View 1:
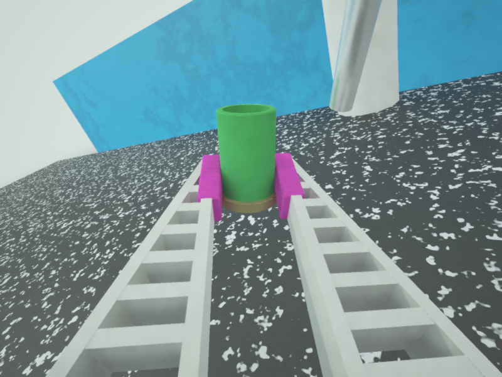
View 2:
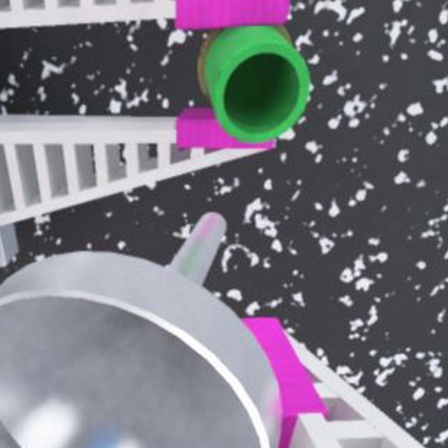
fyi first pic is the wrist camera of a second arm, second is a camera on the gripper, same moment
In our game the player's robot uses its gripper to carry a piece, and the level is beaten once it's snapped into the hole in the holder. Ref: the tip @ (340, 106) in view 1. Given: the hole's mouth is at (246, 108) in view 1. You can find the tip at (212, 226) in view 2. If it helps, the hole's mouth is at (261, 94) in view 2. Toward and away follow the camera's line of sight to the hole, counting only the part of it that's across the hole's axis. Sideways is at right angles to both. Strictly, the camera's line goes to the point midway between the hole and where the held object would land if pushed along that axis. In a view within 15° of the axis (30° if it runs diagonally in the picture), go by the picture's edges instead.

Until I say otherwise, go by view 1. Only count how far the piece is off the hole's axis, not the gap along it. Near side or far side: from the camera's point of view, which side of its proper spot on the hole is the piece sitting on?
Near side
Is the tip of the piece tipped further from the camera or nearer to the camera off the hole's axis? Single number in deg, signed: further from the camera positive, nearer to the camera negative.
+16
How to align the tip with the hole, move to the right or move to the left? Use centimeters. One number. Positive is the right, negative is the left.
-2.77
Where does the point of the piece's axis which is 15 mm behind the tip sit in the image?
(353, 48)
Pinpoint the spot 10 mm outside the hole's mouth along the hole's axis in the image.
(245, 73)
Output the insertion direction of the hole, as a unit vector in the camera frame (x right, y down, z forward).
[0.02, 0.89, 0.45]
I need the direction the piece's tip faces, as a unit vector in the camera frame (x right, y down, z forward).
[0.03, 0.73, 0.68]
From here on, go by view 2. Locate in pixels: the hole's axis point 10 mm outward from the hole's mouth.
(268, 107)
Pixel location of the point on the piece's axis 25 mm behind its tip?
(185, 274)
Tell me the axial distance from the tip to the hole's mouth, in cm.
0.10
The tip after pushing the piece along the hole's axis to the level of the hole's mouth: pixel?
(212, 224)
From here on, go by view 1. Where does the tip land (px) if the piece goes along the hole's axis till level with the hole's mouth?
(340, 110)
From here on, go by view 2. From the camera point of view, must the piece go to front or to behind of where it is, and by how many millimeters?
To front, 22.2 mm
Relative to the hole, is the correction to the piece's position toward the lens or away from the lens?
Toward the lens
